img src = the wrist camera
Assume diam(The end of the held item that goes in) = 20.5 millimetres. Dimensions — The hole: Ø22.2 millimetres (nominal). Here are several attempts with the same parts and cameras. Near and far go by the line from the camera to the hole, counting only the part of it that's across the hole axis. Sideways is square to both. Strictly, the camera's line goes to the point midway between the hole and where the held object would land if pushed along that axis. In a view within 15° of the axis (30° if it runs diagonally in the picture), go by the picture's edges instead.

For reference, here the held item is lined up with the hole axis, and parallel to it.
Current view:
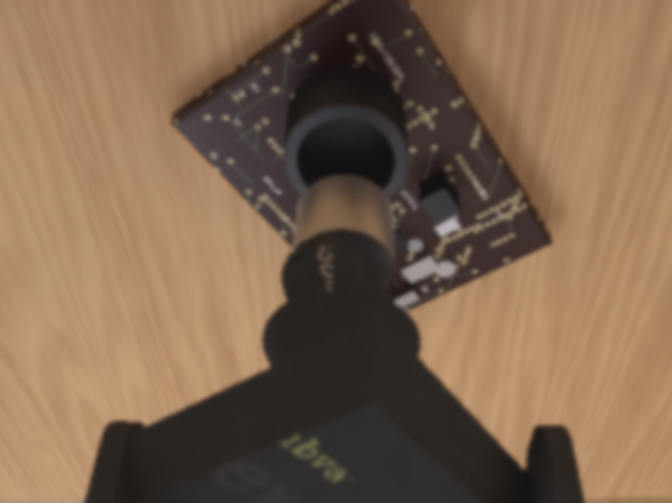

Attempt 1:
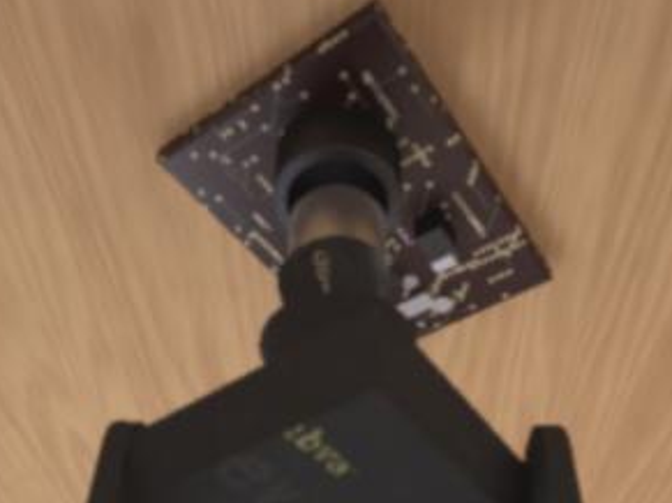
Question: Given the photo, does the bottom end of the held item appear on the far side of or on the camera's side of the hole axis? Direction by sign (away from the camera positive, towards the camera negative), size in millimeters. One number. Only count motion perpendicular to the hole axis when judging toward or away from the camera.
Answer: 2

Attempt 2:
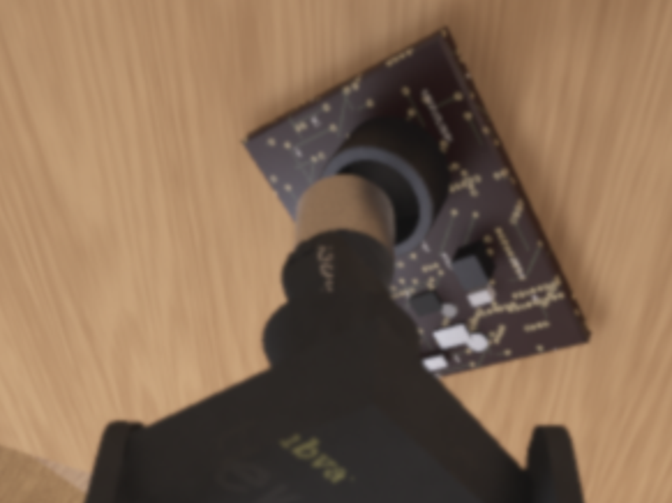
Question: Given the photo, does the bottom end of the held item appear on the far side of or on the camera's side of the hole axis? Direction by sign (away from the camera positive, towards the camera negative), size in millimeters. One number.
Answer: -5

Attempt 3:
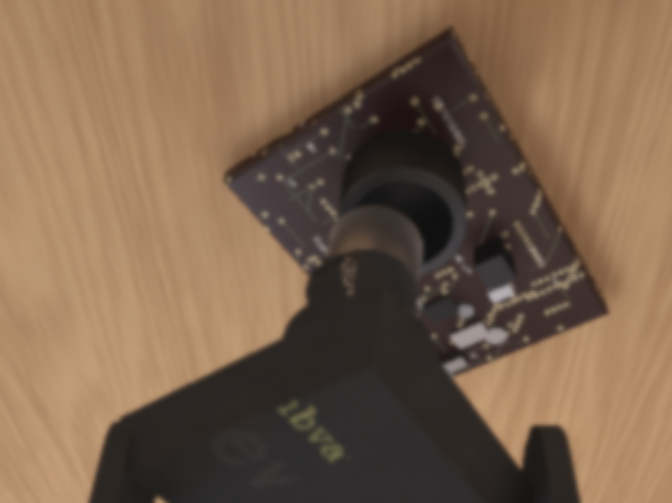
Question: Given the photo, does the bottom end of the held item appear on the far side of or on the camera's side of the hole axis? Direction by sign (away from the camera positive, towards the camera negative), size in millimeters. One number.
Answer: 4

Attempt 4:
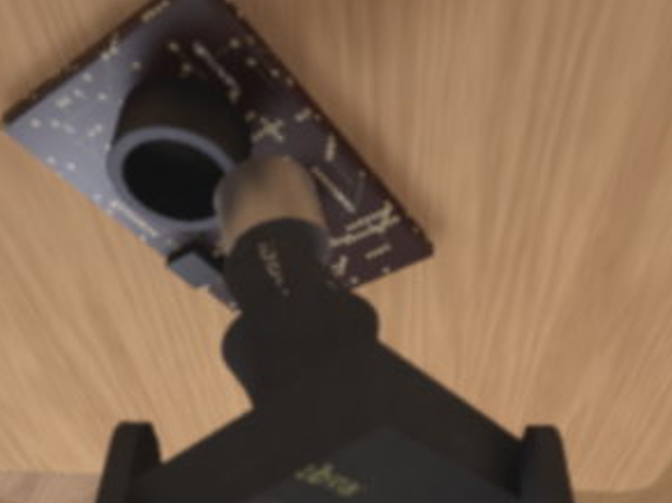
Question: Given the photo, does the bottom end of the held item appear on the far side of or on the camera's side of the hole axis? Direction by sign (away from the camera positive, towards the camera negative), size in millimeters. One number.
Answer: -6

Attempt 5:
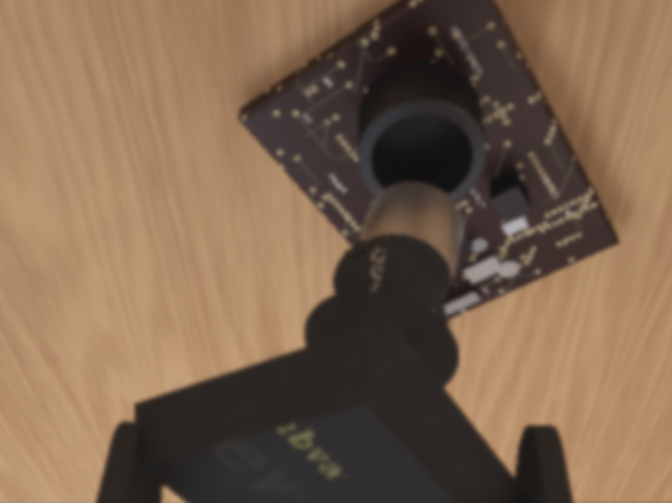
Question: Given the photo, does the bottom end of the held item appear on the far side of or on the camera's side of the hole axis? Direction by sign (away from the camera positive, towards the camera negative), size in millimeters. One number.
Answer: 4

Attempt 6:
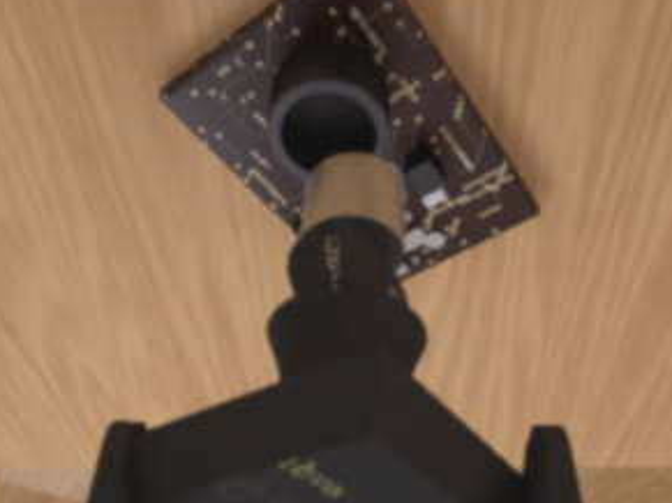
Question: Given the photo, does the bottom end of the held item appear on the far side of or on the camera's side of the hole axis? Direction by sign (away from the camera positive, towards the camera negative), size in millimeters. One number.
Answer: -6

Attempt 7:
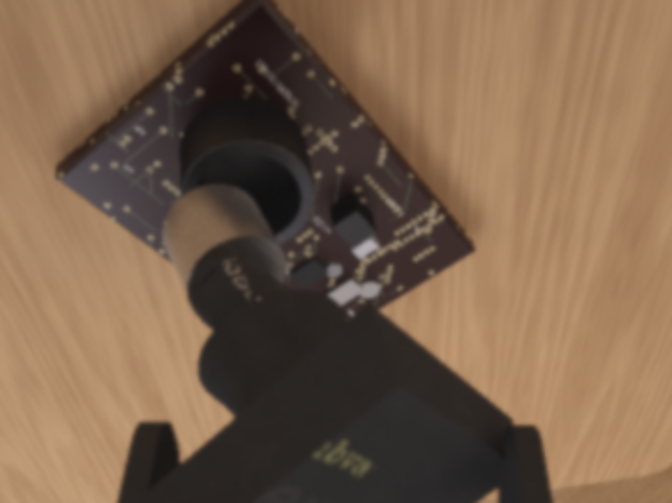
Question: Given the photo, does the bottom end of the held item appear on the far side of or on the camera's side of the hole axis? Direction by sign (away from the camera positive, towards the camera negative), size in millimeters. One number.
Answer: 2
